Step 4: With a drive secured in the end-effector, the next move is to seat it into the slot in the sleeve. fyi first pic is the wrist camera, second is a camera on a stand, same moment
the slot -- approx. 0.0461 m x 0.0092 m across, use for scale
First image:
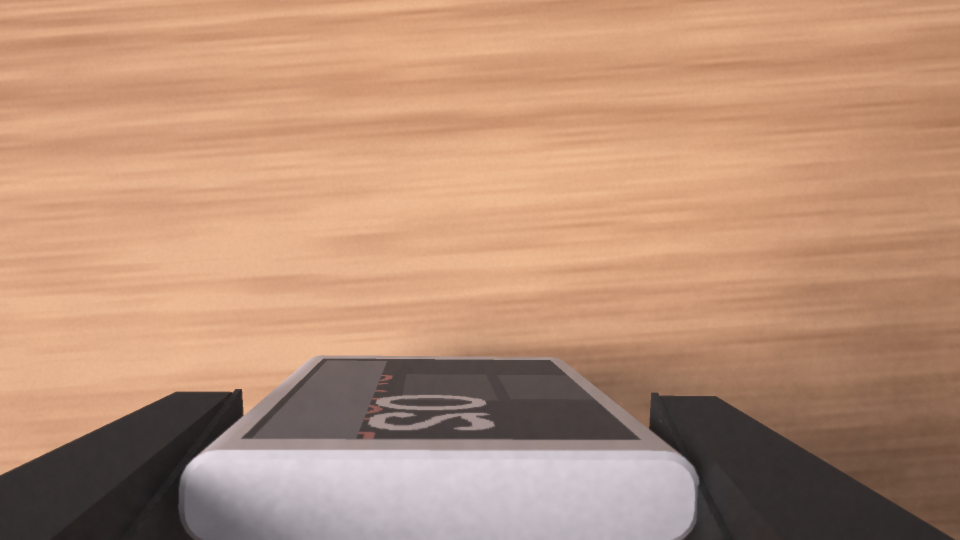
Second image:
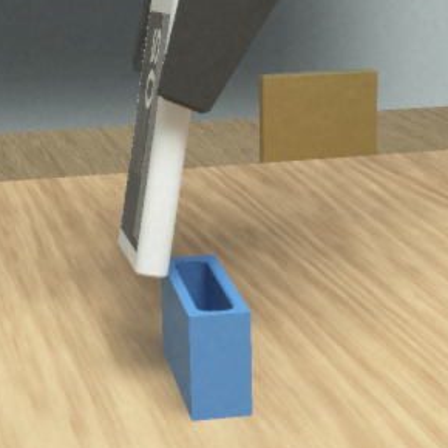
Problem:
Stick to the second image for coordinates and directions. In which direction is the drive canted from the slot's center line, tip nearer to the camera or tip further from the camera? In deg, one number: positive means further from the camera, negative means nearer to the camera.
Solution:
-6

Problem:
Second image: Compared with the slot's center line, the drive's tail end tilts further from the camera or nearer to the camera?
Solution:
Further

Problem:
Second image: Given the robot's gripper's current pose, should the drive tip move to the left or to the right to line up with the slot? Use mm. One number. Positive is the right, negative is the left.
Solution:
16.0

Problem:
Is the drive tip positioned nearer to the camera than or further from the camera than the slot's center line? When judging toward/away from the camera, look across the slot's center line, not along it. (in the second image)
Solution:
Further

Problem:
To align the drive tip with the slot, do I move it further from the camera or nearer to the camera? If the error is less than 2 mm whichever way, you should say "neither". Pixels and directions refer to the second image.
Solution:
Nearer

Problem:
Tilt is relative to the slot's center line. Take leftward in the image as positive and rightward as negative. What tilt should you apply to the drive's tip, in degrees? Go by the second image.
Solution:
-10°

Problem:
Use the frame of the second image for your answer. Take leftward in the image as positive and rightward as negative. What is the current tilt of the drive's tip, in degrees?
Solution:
10°
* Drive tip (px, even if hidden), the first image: x=437, y=380
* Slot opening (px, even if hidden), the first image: x=357, y=465
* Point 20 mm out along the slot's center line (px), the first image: x=336, y=473
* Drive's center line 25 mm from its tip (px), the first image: x=438, y=407
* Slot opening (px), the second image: x=202, y=283
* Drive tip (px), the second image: x=141, y=259
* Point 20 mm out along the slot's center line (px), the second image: x=200, y=209
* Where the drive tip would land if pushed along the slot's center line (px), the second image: x=141, y=272
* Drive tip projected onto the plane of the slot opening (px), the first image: x=438, y=381

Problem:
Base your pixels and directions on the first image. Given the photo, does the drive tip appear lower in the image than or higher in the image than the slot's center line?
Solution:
Higher

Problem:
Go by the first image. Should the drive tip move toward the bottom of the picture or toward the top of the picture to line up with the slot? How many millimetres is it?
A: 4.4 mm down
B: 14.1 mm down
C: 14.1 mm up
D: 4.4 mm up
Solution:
B

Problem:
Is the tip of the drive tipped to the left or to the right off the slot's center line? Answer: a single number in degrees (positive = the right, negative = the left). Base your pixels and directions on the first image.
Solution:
-4
